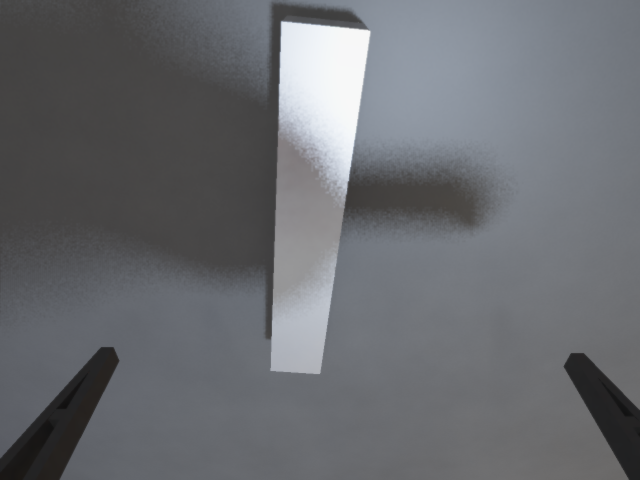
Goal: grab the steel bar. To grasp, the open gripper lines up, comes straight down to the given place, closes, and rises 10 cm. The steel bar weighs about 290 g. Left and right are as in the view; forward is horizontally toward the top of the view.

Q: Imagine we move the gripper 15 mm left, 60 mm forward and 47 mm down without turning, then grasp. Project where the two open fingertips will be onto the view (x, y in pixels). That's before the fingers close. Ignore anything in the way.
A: (71, 51) and (497, 55)

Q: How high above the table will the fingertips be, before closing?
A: 5 mm

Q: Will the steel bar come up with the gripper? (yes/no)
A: yes

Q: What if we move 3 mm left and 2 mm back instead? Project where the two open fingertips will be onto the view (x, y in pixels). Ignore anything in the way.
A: (107, 360) and (551, 366)

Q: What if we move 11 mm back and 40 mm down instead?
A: (177, 282) and (495, 286)

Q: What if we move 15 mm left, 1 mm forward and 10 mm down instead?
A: (73, 320) and (491, 325)
